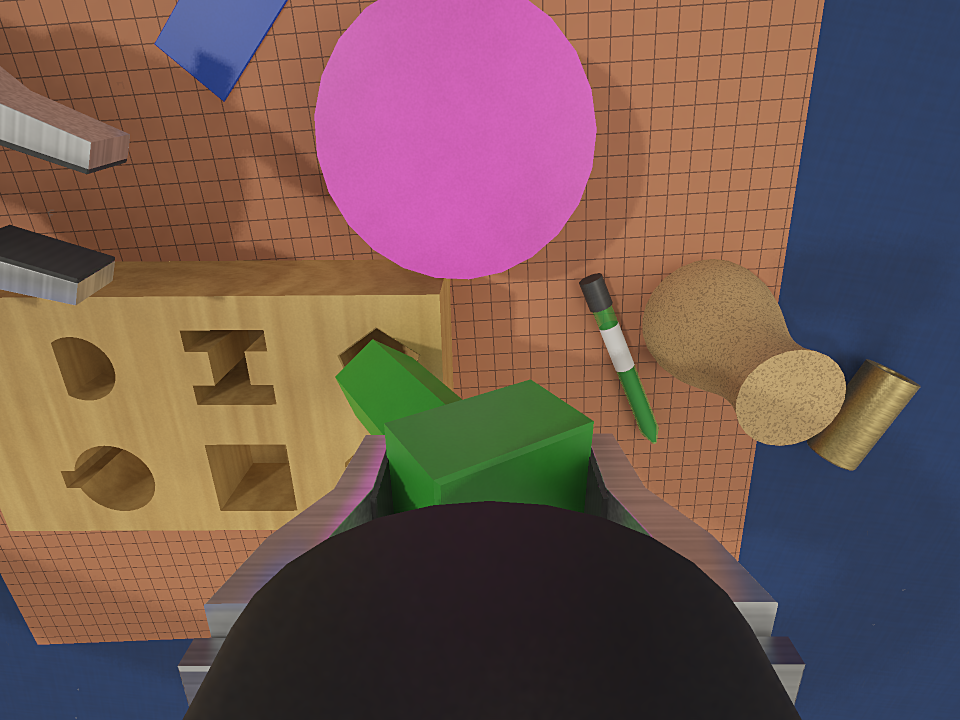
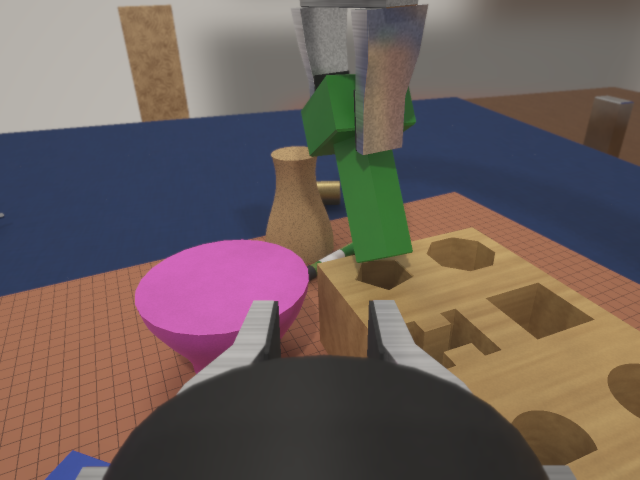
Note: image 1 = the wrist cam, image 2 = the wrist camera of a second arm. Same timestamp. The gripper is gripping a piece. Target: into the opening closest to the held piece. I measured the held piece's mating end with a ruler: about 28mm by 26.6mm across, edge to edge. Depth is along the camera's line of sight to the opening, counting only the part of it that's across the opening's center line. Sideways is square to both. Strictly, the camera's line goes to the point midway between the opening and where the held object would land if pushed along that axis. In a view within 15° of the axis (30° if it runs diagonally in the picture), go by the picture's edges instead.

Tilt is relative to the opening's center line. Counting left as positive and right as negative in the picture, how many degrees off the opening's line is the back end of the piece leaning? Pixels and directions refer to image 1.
-30°
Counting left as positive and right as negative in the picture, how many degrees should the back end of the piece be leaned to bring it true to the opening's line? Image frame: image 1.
30°
